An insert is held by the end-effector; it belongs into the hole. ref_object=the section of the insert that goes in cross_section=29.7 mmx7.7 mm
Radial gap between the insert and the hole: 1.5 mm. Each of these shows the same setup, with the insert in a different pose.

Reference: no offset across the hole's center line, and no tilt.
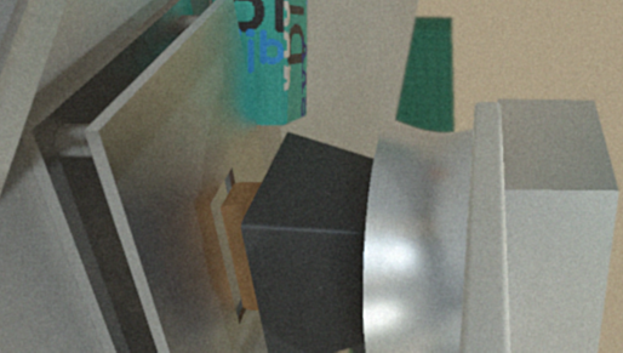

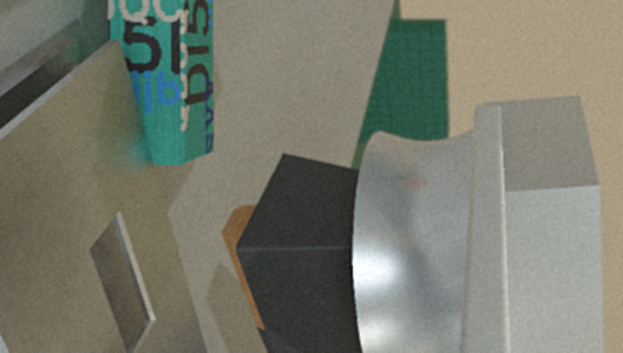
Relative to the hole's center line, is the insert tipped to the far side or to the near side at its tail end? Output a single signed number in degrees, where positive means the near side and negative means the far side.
5
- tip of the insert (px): (245, 269)

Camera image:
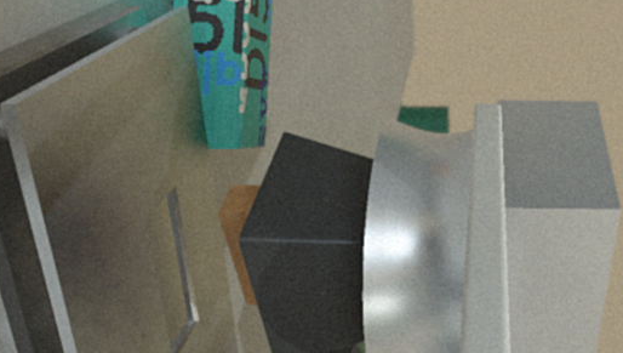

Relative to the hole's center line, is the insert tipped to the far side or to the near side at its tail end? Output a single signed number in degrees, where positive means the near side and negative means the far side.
0
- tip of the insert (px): (238, 247)

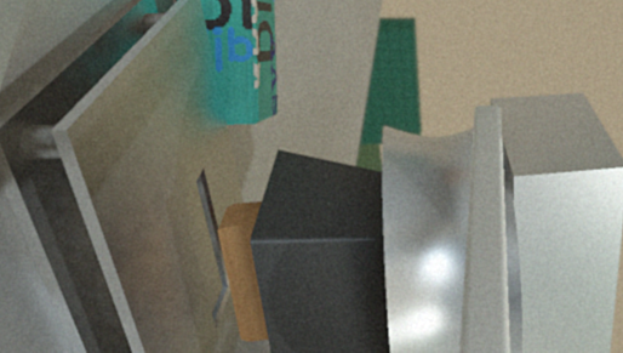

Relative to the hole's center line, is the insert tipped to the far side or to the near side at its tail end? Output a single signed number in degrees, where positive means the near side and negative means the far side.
-3
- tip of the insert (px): (233, 274)

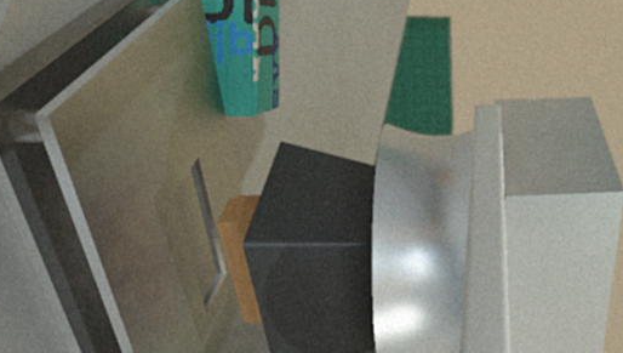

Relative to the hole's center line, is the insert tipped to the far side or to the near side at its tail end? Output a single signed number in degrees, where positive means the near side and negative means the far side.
-2
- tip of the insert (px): (236, 261)

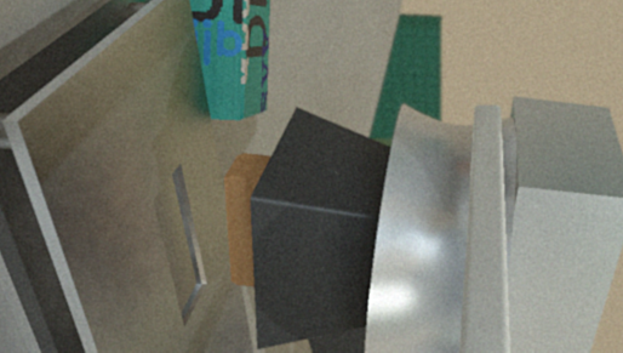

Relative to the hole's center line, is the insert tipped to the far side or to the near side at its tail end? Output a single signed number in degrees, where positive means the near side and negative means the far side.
-3
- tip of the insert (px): (234, 220)

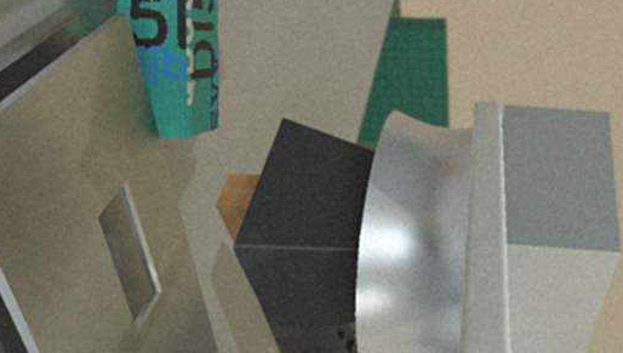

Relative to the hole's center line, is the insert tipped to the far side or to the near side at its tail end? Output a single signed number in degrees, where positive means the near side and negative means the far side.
0
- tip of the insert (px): (238, 226)

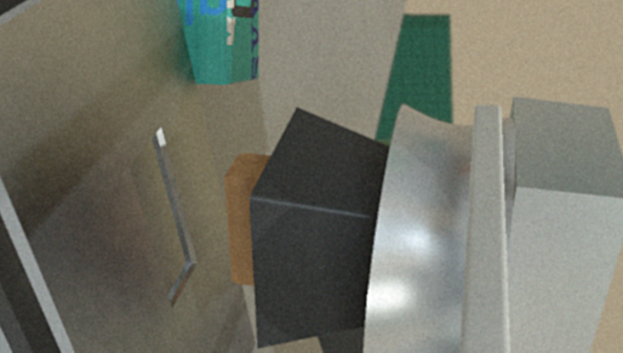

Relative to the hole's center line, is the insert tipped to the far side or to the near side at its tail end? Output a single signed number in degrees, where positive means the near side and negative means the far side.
-4
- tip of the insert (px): (234, 219)
